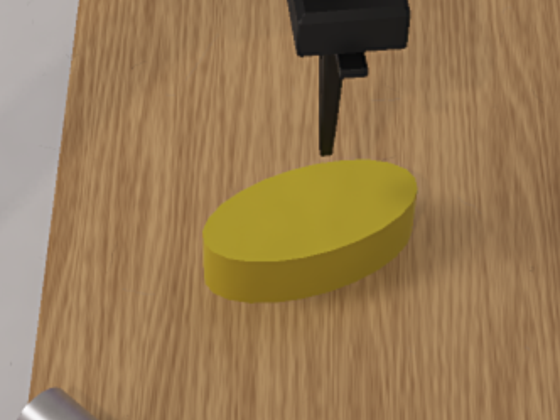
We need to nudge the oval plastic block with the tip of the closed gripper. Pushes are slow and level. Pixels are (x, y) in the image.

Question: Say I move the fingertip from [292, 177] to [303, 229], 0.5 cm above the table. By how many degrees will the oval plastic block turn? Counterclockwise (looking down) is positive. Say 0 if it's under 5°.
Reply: 0
